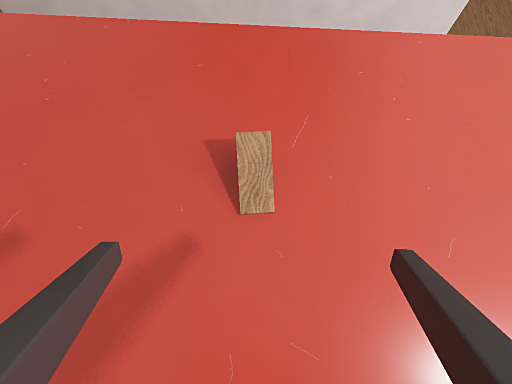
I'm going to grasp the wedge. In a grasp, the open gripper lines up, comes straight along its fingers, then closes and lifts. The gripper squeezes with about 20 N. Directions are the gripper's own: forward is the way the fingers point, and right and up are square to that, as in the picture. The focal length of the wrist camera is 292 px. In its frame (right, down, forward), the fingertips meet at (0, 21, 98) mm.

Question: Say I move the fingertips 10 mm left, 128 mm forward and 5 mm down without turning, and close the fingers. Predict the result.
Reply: It's held firmly, and lifts cleanly.

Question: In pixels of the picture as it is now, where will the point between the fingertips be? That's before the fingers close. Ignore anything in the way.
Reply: (244, 150)

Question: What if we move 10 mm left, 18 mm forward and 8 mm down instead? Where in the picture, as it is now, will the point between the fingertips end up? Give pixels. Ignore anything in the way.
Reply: (231, 241)

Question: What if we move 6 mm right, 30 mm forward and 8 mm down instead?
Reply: (269, 225)

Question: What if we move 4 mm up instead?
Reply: (256, 244)

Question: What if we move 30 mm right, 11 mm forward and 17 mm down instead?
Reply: (331, 272)
